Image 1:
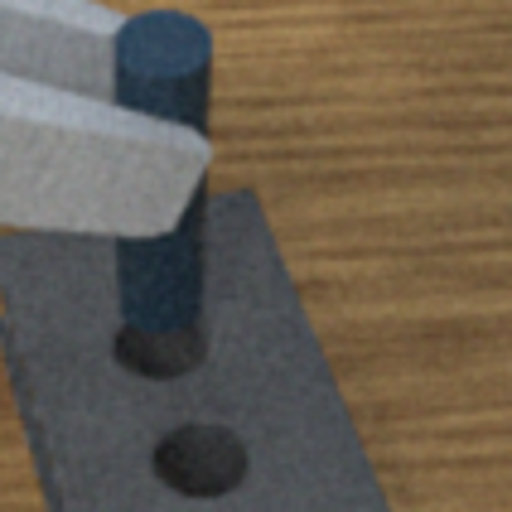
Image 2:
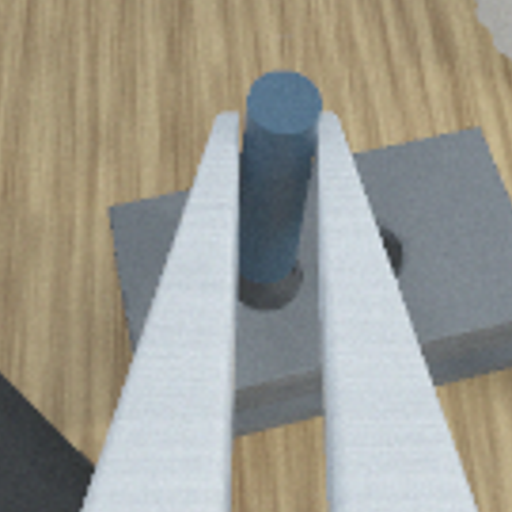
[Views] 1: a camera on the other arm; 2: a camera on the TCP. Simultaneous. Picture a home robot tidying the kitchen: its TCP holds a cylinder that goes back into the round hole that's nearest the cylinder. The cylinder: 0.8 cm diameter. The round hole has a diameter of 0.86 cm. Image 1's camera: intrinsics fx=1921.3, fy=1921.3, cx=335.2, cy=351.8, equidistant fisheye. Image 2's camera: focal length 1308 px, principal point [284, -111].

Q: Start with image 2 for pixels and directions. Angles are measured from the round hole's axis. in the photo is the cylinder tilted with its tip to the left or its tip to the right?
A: left
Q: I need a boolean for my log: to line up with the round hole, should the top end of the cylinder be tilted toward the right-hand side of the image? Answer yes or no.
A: no
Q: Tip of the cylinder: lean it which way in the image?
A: Right
